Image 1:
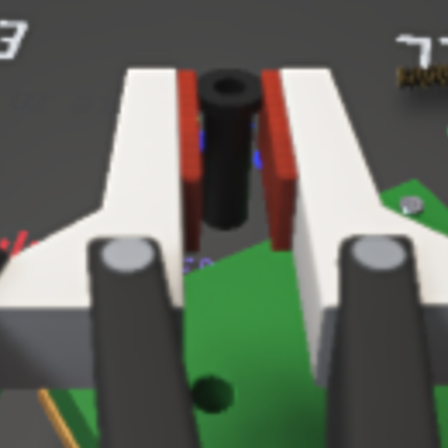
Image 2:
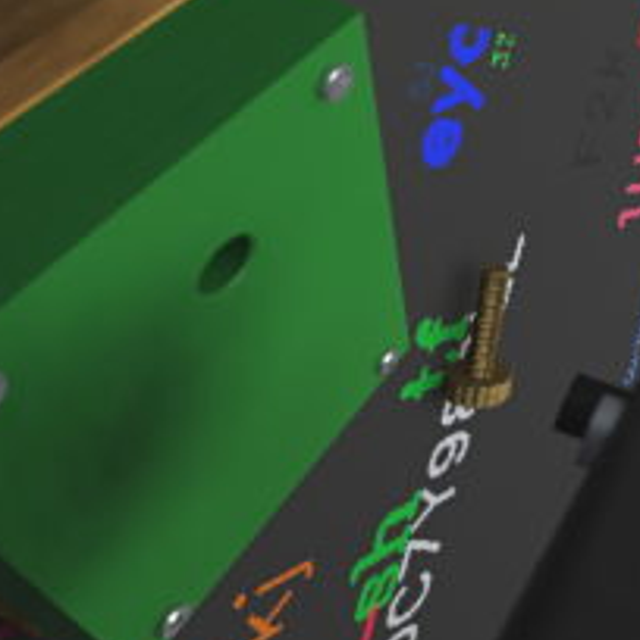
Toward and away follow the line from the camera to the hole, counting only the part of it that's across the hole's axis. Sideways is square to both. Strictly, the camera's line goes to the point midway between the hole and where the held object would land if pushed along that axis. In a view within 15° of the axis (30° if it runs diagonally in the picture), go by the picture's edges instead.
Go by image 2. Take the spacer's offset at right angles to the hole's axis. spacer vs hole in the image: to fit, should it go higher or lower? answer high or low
low
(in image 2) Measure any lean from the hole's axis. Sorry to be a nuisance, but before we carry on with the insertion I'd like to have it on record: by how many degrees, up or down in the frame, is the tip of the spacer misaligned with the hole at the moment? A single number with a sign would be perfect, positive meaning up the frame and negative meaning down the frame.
-5.6°
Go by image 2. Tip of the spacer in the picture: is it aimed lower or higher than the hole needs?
lower
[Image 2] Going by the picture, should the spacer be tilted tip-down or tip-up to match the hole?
tip-up
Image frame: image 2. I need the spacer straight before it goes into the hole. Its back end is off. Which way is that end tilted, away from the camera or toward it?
Away from the camera.
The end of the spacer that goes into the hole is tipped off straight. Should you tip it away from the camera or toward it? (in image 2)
away
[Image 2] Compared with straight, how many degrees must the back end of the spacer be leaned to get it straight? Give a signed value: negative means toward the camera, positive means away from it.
-5.4°
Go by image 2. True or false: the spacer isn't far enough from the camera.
False
